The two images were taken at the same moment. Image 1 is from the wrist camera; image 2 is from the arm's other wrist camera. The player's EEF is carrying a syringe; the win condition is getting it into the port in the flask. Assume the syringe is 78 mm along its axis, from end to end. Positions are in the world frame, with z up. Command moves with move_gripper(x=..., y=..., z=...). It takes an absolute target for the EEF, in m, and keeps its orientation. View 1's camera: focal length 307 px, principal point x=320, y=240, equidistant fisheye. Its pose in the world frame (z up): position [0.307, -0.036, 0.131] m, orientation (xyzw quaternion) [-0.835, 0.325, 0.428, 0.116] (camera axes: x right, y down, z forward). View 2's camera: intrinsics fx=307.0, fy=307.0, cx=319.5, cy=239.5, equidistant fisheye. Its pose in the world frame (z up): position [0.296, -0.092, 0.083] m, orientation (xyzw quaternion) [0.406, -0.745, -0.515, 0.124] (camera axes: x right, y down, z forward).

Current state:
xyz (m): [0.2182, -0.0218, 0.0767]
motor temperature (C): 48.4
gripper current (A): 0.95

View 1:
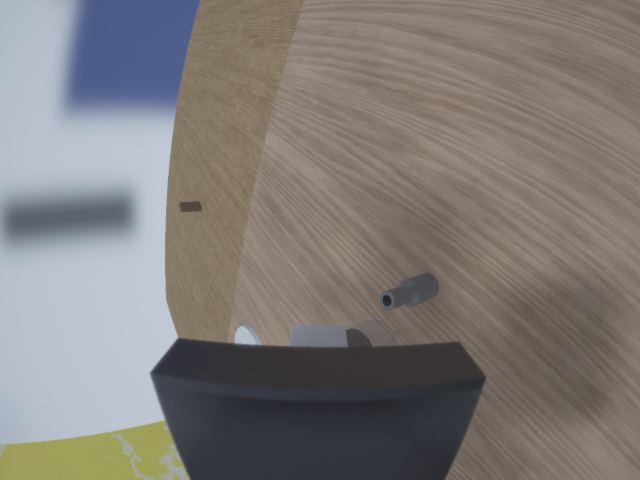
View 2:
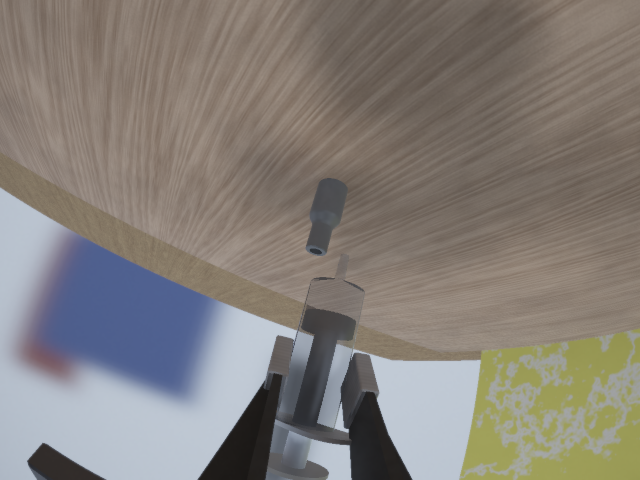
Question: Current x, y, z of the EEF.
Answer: [0.2182, -0.0218, 0.0767]
